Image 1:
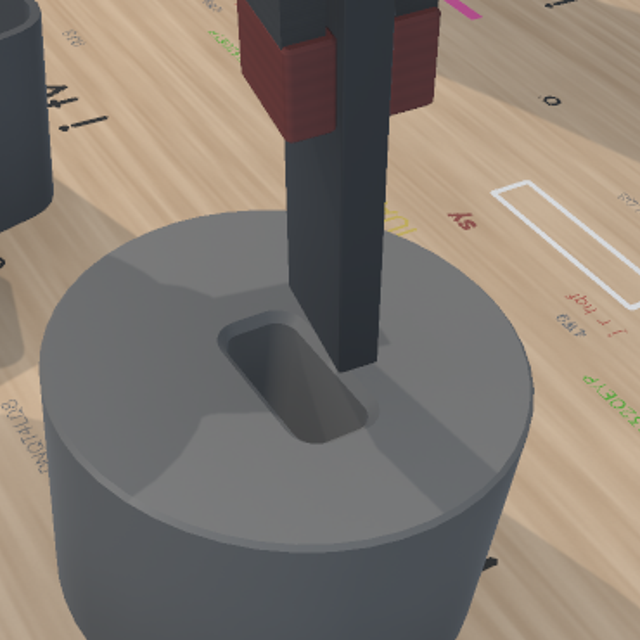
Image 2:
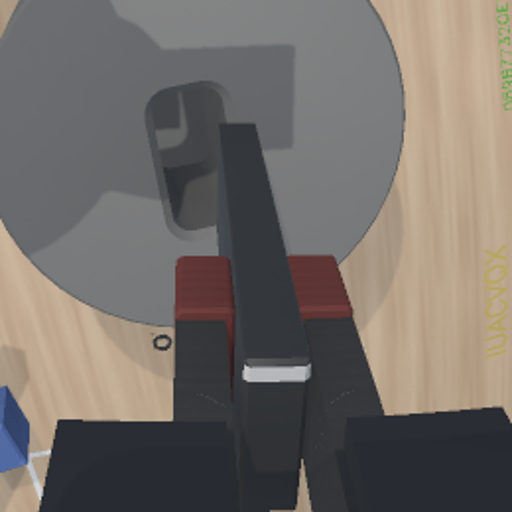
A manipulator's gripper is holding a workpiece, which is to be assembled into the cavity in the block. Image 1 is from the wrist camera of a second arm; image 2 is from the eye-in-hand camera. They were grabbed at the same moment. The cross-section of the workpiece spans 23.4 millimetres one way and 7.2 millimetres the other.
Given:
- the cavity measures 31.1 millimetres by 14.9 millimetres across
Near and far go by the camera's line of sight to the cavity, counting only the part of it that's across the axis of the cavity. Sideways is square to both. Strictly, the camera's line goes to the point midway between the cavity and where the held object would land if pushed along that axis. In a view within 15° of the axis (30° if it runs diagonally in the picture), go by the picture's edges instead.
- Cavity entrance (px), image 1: (296, 373)
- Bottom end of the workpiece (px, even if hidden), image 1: (331, 324)
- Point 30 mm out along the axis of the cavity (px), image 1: (312, 240)
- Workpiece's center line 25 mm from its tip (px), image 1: (332, 215)
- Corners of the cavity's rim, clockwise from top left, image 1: (218, 334), (286, 311), (378, 414), (307, 443)
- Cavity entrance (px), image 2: (198, 163)
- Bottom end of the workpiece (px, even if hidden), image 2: (235, 177)
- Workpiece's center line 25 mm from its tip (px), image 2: (243, 234)
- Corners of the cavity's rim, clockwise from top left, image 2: (149, 100), (221, 85), (244, 222), (177, 237)
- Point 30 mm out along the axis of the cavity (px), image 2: (223, 219)
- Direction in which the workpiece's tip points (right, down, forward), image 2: [0.00, -0.29, 0.96]
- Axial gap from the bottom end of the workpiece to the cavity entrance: 10.2 mm
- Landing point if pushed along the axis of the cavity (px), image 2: (226, 161)
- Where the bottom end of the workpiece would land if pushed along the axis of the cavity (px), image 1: (325, 366)
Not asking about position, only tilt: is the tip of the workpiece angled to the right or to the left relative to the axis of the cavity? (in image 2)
Right
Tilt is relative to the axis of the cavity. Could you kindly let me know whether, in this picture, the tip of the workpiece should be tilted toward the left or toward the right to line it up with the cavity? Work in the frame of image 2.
The tip should be tilted toward the left.
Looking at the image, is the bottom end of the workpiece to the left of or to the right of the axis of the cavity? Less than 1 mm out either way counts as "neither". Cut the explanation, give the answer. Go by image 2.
Right
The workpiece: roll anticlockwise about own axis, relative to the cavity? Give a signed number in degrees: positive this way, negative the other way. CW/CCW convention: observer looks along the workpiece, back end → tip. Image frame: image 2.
-10.1
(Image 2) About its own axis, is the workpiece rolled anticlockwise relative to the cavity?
No
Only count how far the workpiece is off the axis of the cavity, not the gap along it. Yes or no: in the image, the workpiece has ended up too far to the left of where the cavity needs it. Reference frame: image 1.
No
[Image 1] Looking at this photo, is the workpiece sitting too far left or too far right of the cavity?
It's sitting too far right.
